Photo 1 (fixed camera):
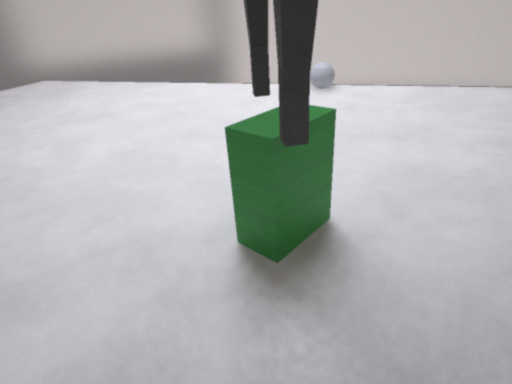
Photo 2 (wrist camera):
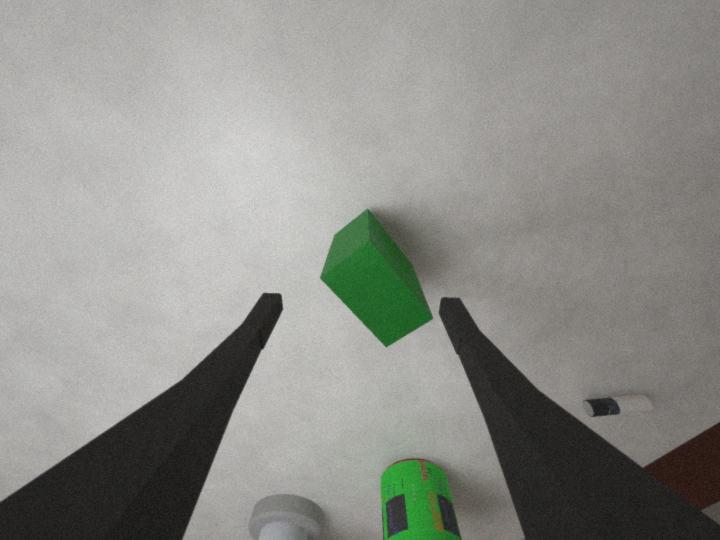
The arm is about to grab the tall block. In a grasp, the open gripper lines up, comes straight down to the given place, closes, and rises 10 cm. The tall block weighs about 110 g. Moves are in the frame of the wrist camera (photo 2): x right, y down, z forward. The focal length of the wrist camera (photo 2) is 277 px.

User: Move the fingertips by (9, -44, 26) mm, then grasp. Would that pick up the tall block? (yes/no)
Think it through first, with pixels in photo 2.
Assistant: Open fingertips: (310, 223) and (442, 226)
Their height above the table: 29 mm
Way in: clear.
The fingers overlap it by 42 mm from their tips.
They meet a corner or a slope.
That's too steep for friction to hold.
Answer: no

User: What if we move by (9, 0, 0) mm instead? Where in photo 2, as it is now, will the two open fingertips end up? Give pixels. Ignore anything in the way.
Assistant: (299, 301) and (456, 305)

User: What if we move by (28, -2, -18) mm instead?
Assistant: (335, 302) and (516, 306)

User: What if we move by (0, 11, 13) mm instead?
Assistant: (289, 318) and (432, 322)

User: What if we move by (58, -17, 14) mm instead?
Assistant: (394, 268) and (536, 271)

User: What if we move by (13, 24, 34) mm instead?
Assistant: (318, 333) and (444, 337)

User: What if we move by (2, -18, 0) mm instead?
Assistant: (286, 267) and (442, 271)

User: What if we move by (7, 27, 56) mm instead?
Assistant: (314, 330) and (426, 333)

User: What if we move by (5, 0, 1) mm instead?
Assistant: (292, 301) and (448, 305)
